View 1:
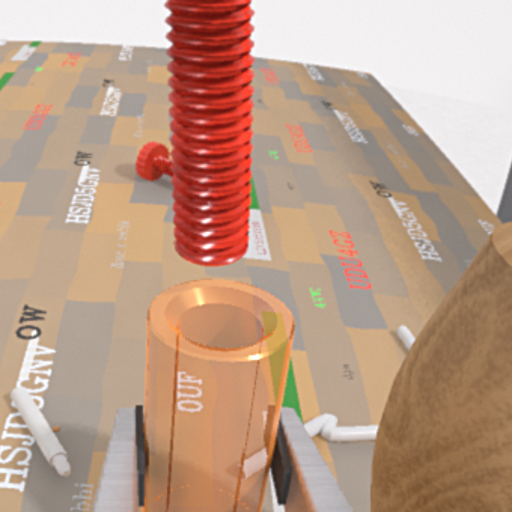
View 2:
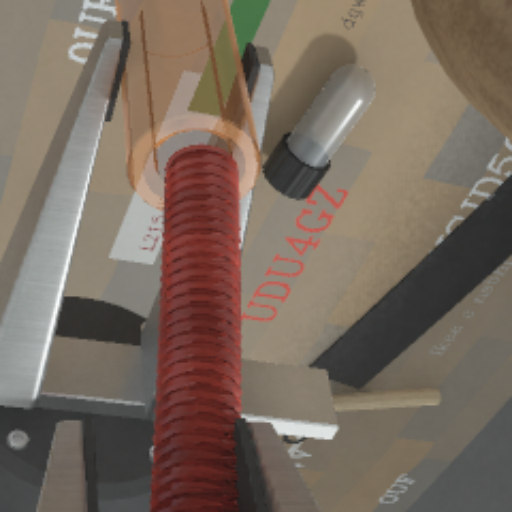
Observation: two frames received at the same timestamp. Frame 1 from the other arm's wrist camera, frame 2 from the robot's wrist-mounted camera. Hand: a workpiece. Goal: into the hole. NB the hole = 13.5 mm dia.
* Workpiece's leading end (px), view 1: (211, 247)
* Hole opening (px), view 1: (221, 315)
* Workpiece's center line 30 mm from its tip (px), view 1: (210, 65)
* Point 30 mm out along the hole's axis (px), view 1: (237, 130)
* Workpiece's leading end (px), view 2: (202, 168)
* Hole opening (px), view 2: (194, 168)
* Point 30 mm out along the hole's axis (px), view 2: (210, 299)
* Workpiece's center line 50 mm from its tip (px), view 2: (197, 441)
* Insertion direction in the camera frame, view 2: [0.01, -0.82, 0.57]
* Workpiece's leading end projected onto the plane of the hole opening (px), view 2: (197, 136)
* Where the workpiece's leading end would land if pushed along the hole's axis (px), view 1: (208, 291)

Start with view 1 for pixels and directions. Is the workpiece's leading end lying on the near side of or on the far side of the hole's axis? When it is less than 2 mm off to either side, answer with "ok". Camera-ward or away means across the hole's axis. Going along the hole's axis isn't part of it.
Far side

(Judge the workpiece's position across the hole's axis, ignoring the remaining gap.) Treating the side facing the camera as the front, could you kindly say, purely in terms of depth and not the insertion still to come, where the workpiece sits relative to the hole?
Behind it

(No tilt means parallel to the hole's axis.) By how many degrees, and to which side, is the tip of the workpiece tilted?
3° to the right

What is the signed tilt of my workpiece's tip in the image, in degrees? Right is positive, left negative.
3°

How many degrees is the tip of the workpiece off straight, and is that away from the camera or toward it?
6°, away from the camera

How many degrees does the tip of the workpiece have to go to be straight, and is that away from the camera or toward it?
6°, toward the camera
